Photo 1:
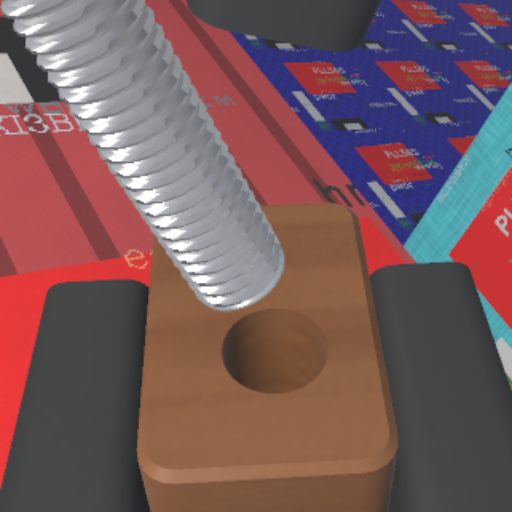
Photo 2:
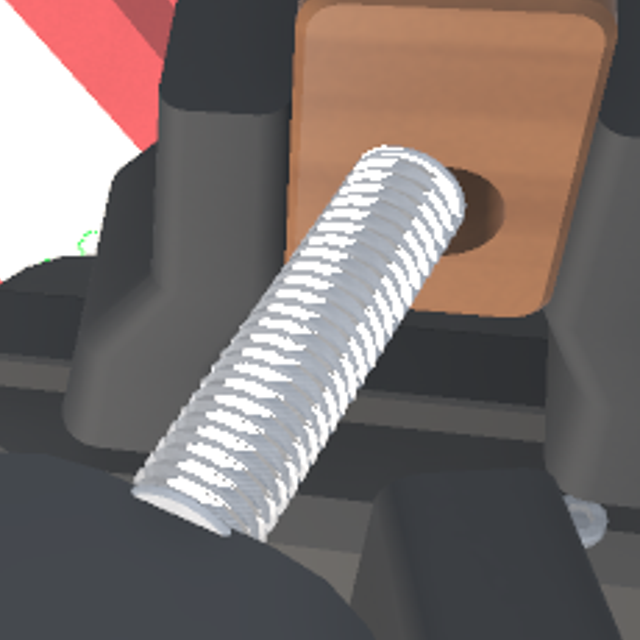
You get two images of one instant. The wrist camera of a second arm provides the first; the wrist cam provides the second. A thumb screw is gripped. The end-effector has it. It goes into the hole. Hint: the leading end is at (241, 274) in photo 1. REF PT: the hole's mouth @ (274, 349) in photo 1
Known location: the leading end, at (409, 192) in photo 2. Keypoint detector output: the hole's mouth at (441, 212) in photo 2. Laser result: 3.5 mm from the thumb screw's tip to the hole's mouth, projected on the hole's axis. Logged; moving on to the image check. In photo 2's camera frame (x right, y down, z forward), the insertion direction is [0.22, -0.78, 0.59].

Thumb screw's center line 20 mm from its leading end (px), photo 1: (121, 79)
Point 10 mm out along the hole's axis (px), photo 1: (271, 261)
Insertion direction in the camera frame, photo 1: [0.02, 0.73, 0.69]
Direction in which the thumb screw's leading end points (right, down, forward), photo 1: [0.37, 0.67, 0.64]
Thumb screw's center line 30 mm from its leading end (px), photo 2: (185, 530)
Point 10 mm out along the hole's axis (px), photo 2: (433, 321)
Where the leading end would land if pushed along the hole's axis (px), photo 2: (412, 155)
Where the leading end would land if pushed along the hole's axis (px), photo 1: (243, 303)
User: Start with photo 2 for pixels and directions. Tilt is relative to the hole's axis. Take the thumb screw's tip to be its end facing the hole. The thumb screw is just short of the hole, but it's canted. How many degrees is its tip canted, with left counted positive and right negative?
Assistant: -20°
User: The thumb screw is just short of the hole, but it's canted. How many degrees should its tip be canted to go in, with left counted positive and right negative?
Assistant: +20°
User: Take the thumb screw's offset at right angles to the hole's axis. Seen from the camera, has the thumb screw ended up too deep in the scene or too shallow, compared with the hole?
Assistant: Too shallow
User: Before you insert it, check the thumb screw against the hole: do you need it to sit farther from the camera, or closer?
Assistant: Farther
